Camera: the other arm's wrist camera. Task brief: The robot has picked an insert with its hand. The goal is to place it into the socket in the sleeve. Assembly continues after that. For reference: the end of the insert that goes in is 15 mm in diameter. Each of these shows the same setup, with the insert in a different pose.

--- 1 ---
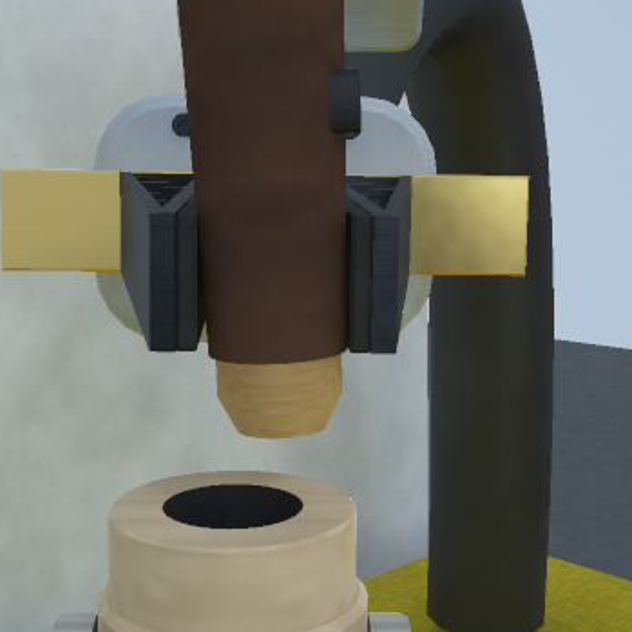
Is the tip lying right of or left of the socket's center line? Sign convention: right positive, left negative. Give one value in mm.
+5.9
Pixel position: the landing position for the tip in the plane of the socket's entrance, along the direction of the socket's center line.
x=281, y=505

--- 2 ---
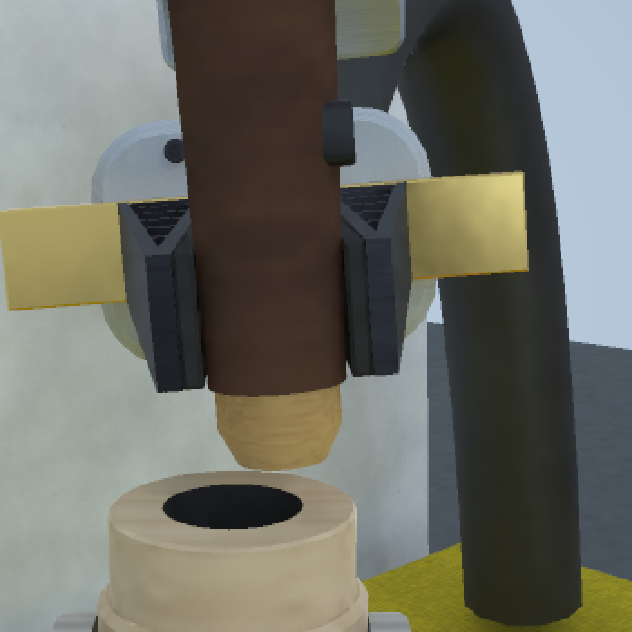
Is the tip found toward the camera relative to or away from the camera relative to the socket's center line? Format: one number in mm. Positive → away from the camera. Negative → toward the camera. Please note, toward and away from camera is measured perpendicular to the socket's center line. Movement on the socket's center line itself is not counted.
-0.7
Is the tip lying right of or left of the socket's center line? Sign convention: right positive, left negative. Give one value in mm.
+6.0
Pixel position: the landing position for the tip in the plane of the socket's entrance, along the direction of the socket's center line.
x=282, y=506

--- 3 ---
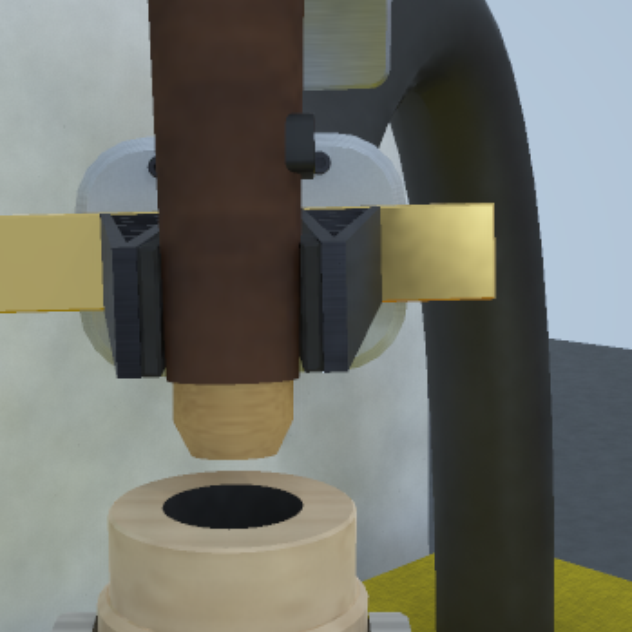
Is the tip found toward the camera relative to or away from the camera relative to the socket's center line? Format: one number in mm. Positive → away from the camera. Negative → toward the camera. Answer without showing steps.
+4.6
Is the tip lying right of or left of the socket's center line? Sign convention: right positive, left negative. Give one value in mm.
+0.2
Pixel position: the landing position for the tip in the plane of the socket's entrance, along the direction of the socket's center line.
x=234, y=493

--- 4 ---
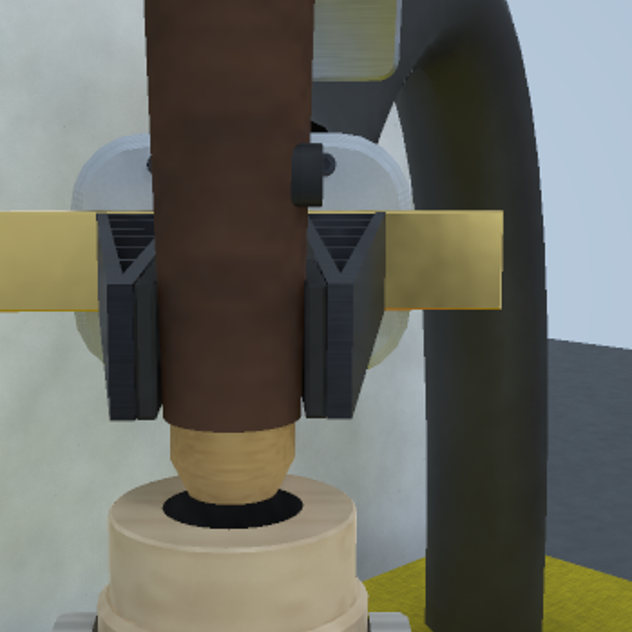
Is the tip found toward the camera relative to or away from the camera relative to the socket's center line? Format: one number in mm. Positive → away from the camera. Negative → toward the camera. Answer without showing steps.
0.0
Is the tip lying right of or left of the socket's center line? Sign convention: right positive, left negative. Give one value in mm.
0.0
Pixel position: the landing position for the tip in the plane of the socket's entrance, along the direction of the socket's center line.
x=233, y=505

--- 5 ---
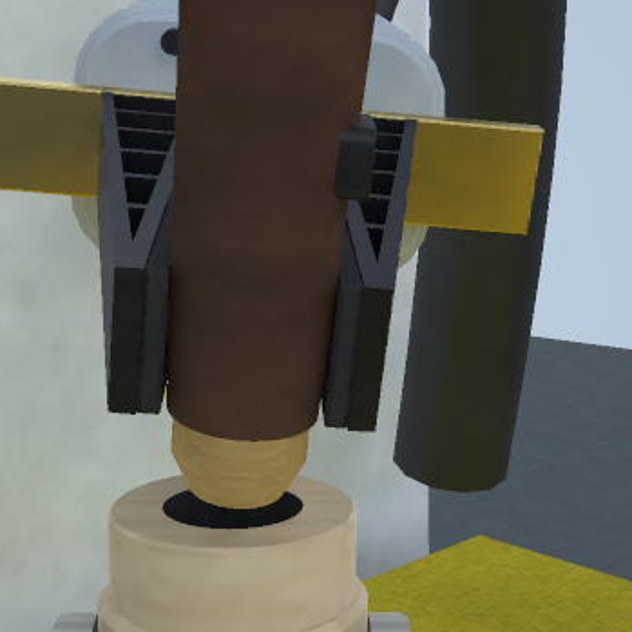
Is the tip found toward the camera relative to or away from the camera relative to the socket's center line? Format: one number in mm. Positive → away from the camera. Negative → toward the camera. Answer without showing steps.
-10.4
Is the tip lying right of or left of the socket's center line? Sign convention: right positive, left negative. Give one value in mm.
+0.4
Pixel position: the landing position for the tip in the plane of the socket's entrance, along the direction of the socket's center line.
x=236, y=534

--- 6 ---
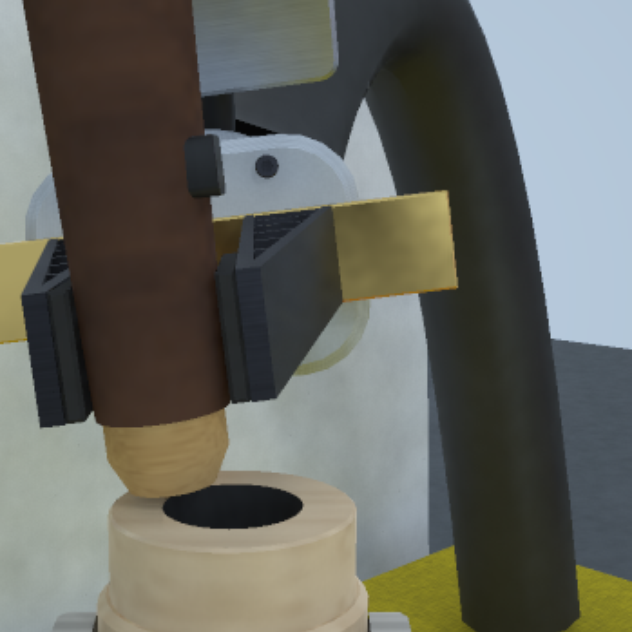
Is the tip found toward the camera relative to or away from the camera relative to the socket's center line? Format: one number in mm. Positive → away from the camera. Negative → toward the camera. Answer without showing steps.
+3.0
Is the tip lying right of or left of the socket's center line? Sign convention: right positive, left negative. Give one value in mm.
-7.3
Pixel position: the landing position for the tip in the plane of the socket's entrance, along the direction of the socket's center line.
x=173, y=498

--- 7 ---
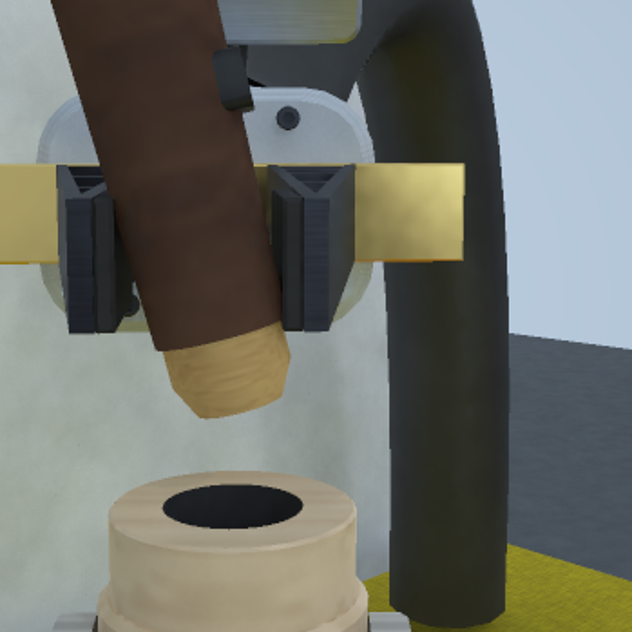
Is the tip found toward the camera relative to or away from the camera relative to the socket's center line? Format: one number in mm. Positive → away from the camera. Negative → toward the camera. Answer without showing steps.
+3.3
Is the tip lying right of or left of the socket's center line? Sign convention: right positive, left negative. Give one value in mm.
+1.0
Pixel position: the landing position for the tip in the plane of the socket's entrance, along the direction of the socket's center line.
x=240, y=496

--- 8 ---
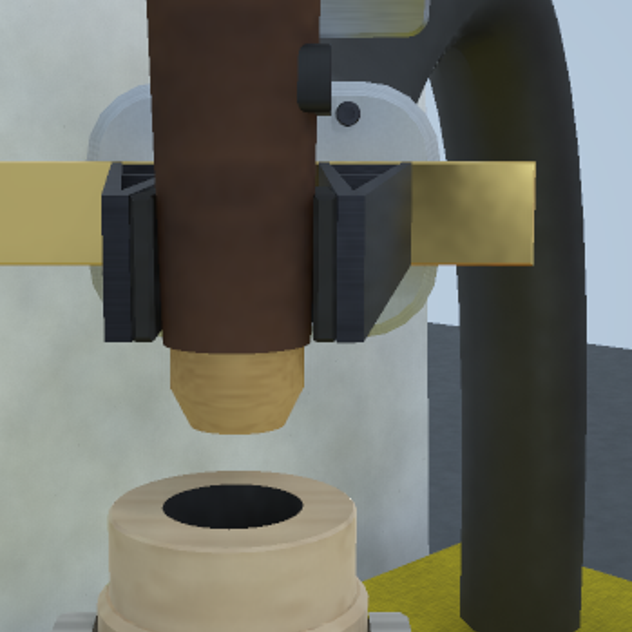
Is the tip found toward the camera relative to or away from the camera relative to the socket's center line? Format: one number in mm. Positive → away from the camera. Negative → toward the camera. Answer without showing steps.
-7.7
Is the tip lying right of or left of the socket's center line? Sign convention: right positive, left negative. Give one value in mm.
+0.6
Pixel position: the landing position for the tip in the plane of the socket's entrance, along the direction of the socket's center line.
x=238, y=526
